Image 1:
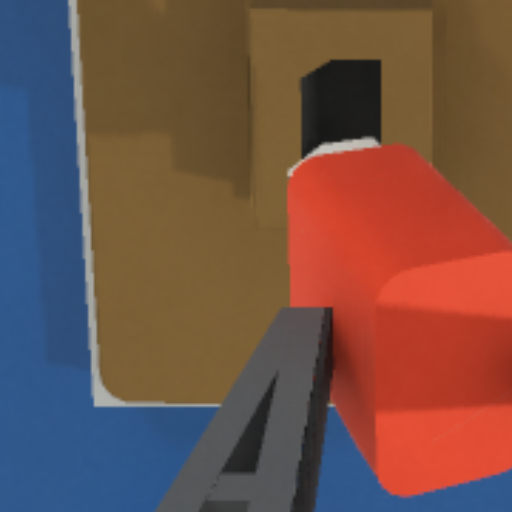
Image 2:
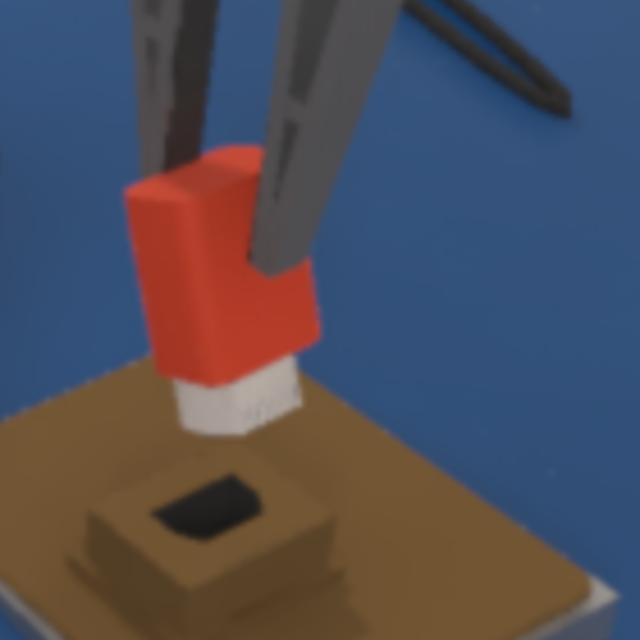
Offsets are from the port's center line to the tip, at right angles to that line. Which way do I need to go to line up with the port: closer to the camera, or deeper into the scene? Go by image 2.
Closer to the camera.
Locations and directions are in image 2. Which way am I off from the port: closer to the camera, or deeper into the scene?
Deeper into the scene.
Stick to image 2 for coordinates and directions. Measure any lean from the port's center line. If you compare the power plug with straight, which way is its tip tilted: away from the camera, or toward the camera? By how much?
Toward the camera, 14 degrees
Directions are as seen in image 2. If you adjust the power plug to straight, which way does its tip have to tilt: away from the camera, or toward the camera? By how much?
Away from the camera, 14 degrees
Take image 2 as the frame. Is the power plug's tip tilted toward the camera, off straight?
Yes.
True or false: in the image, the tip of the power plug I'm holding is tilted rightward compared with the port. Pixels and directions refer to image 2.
True
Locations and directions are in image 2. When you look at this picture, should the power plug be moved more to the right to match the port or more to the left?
left
